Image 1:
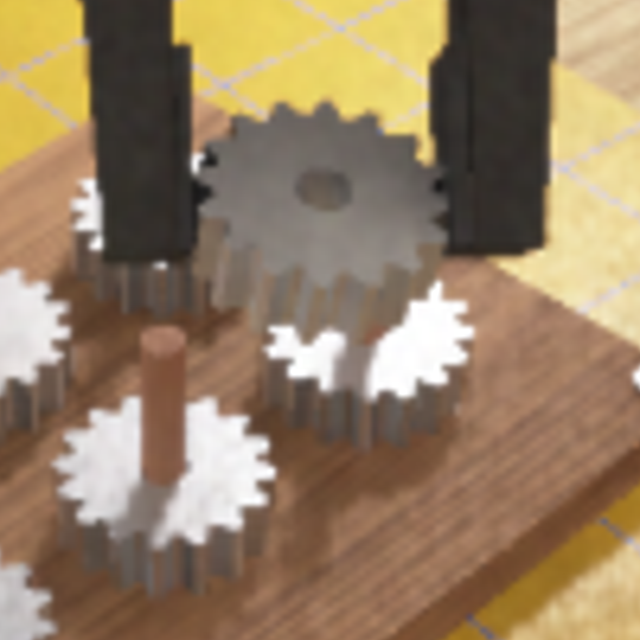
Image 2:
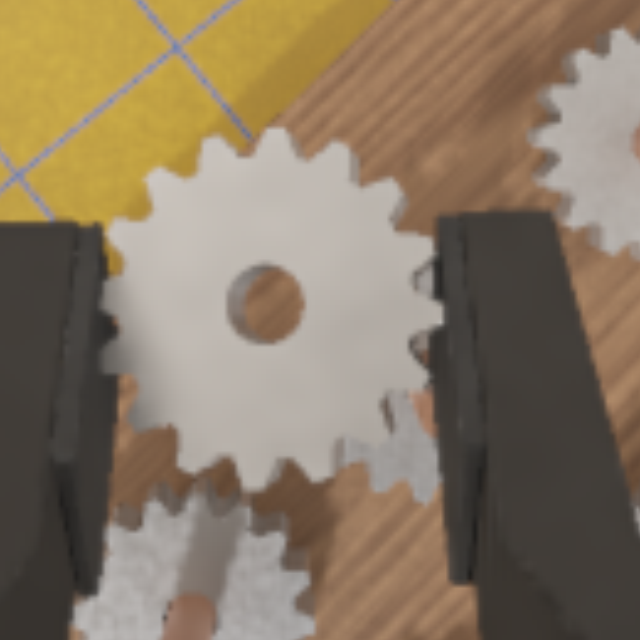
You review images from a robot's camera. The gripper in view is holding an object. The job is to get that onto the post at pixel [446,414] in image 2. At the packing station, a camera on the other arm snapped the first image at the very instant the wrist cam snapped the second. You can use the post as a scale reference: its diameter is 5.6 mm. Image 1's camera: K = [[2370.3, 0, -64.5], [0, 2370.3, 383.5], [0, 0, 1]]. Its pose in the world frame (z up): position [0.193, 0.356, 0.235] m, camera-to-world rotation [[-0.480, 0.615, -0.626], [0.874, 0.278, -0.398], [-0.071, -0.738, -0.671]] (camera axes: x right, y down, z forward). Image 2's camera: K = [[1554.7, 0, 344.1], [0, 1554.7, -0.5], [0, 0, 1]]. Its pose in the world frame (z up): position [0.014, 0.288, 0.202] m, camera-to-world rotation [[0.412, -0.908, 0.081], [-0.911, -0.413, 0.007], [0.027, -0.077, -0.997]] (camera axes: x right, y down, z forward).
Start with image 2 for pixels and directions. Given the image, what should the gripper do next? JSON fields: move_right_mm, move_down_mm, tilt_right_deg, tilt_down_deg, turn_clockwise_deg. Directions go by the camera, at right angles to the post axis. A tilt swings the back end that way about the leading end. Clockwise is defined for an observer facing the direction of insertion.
{"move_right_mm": 16.5, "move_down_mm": 13.9, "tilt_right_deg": 7, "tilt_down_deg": 8, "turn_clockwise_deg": 0}
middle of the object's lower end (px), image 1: x=310, y=250
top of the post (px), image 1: x=162, y=339
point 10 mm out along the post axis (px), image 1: x=162, y=277
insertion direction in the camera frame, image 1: [0.07, 0.74, 0.67]
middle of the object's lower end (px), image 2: x=280, y=306
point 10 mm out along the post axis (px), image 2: x=455, y=433
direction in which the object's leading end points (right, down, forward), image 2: [0.09, 0.21, 0.97]
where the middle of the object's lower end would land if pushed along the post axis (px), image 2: x=284, y=276
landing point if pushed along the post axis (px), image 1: x=302, y=417
